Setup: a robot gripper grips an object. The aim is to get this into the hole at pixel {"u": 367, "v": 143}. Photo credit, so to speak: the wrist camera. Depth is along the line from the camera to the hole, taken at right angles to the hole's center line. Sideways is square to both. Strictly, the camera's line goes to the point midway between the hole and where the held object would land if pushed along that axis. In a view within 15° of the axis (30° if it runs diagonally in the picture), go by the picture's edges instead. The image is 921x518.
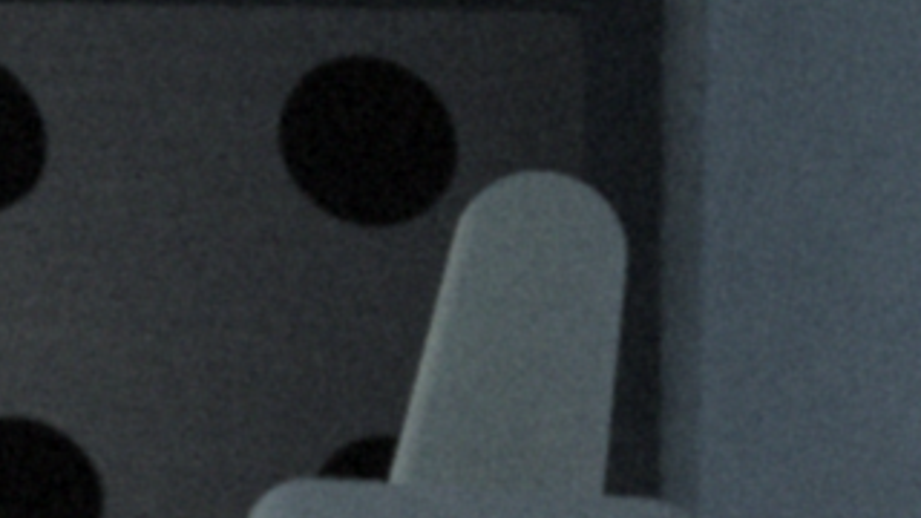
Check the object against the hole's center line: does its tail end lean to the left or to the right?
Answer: Right
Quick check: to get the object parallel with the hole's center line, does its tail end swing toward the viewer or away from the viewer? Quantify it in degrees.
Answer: Away, 3°
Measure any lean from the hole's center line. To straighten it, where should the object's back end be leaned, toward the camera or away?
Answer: It should be leaned away from the camera.
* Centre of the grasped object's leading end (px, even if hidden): (541, 247)
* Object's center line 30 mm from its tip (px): (507, 433)
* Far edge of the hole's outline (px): (336, 218)
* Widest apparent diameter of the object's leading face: 154 px
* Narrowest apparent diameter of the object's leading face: 141 px
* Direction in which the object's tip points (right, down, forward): [0.10, -0.54, 0.84]
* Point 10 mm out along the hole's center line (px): (340, 192)
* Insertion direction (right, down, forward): [0.17, -0.56, 0.81]
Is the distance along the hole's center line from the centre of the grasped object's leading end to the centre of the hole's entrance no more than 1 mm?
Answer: No
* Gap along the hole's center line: 14 mm
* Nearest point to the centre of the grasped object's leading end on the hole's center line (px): (328, 214)
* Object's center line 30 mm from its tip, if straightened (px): (473, 443)
